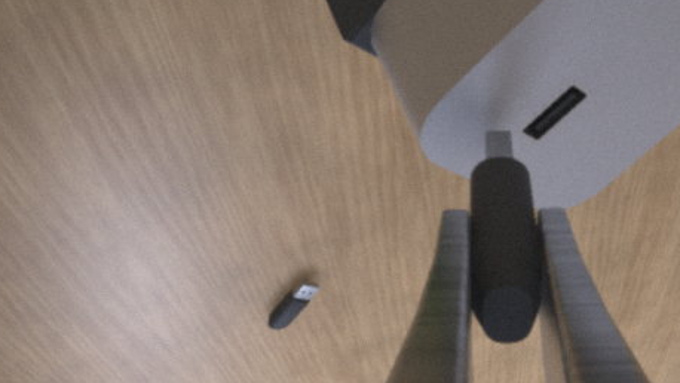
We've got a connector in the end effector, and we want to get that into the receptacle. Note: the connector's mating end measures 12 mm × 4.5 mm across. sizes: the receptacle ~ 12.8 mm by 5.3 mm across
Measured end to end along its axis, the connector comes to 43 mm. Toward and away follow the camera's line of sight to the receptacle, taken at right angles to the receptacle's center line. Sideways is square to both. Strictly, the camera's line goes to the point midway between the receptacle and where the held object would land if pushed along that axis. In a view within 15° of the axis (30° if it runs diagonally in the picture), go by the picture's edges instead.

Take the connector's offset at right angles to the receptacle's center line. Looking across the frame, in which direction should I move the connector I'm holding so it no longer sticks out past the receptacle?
To the right.
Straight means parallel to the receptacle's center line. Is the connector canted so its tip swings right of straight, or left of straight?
Right
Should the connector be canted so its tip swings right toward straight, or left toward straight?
Left
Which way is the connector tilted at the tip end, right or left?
Right
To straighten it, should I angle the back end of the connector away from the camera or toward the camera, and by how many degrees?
Away from the camera, 28 degrees
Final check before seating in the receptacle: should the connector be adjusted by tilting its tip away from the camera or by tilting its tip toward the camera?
It should be adjusted by tilting its tip 28° toward the camera.
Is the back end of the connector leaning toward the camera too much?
Yes
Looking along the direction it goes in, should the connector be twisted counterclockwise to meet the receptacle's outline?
No.
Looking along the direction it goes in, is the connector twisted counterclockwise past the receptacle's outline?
Yes.
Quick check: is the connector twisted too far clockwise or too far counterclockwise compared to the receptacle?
counterclockwise
